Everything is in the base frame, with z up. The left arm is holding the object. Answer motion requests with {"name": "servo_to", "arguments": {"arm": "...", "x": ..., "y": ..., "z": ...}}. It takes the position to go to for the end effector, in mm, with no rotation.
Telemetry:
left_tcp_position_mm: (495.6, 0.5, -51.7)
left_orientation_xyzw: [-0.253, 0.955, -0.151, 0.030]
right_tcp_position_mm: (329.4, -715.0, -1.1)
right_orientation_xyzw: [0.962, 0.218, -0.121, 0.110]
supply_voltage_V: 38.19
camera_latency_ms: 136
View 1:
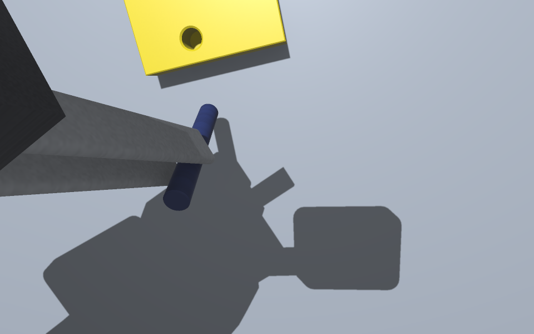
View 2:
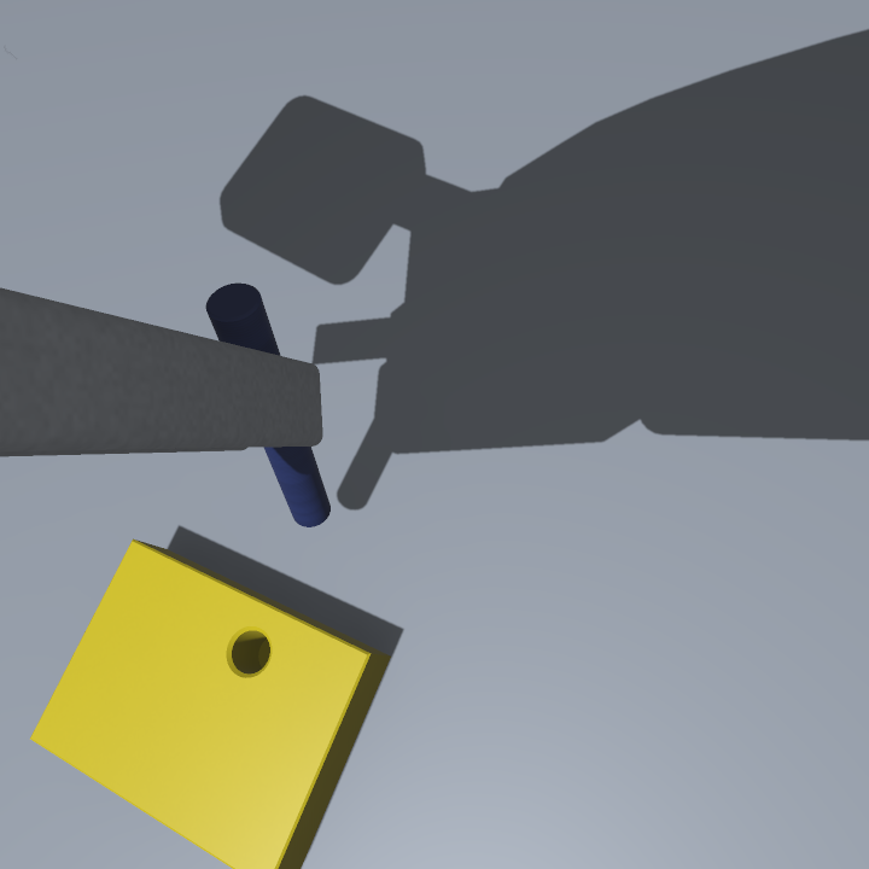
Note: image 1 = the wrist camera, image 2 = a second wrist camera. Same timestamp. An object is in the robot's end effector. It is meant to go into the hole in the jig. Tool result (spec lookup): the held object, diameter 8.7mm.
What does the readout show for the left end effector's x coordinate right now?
495.6
